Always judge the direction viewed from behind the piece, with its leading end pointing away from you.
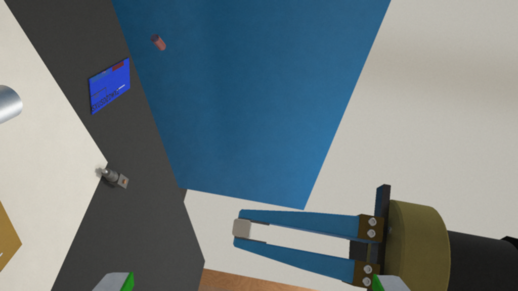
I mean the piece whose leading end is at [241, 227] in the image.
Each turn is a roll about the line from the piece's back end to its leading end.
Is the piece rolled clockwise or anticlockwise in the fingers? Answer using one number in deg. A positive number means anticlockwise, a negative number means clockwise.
-3
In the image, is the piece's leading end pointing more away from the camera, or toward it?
toward
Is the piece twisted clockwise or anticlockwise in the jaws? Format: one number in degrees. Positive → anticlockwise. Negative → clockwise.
-3
